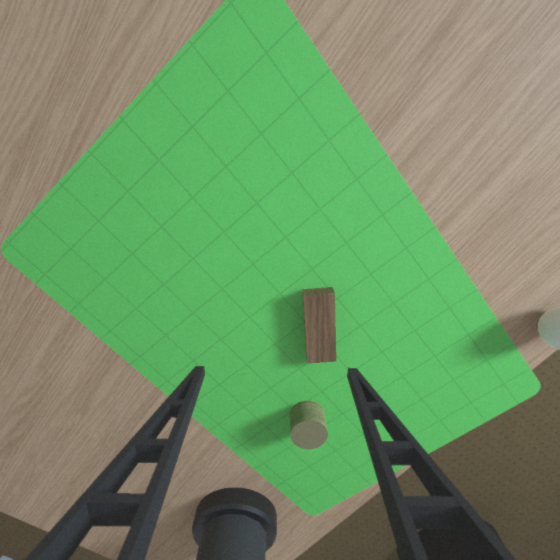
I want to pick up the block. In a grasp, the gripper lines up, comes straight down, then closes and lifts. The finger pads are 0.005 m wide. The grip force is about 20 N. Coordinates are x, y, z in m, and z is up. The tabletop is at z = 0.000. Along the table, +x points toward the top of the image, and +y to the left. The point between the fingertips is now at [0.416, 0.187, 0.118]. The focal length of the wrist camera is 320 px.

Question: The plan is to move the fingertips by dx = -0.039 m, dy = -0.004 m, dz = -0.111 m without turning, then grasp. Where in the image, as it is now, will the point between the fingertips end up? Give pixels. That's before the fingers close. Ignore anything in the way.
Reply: [283, 327]

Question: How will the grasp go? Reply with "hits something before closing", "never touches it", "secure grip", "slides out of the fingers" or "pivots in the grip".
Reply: hits something before closing

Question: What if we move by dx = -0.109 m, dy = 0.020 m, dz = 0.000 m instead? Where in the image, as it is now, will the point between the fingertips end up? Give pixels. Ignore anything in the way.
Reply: [241, 528]

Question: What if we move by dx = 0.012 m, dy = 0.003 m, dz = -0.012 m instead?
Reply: [270, 334]

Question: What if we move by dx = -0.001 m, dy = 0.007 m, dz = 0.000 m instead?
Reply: [261, 372]

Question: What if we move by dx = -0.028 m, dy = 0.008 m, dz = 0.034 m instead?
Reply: [255, 483]

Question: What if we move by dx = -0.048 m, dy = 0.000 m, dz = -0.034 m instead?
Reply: [277, 402]

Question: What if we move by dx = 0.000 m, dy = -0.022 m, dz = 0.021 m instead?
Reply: [329, 404]

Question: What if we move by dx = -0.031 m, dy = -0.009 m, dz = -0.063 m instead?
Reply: [290, 352]

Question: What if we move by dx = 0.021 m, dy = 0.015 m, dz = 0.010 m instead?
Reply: [240, 343]
